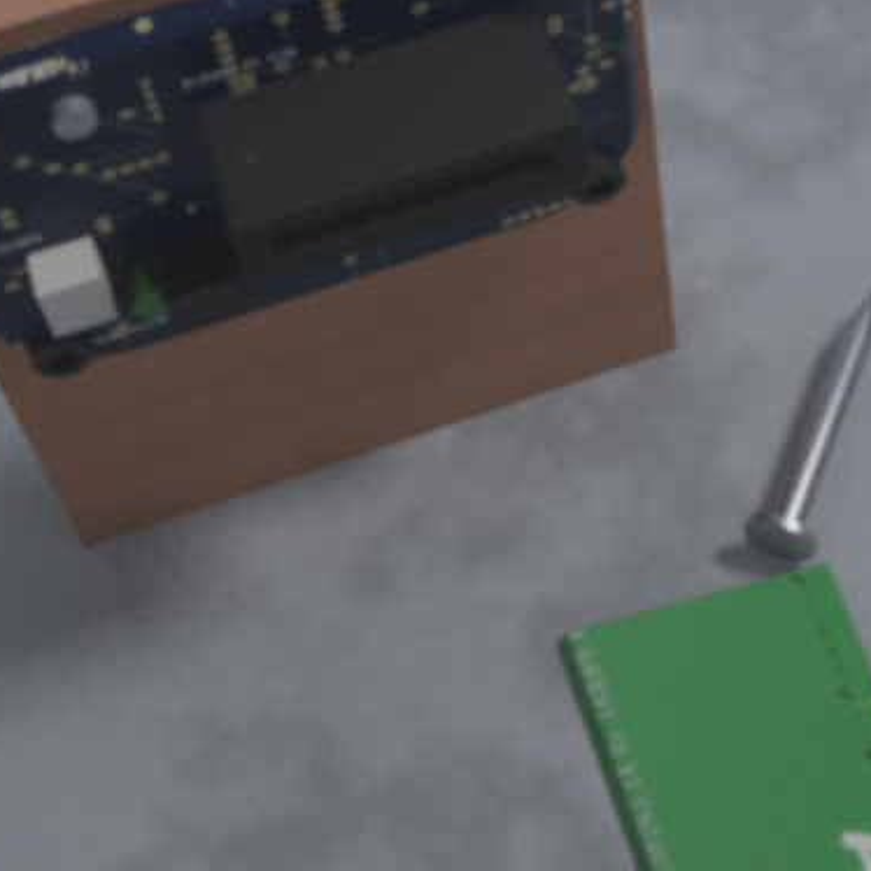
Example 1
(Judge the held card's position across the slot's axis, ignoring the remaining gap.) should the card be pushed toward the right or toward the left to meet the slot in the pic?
toward the left
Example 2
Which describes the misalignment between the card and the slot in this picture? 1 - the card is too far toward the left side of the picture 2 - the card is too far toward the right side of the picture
2
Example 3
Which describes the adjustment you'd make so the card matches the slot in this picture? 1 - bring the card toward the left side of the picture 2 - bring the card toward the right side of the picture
1
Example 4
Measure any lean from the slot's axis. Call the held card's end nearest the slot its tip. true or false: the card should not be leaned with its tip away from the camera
false
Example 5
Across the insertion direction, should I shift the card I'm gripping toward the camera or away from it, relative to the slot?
I should shift it away from the camera.
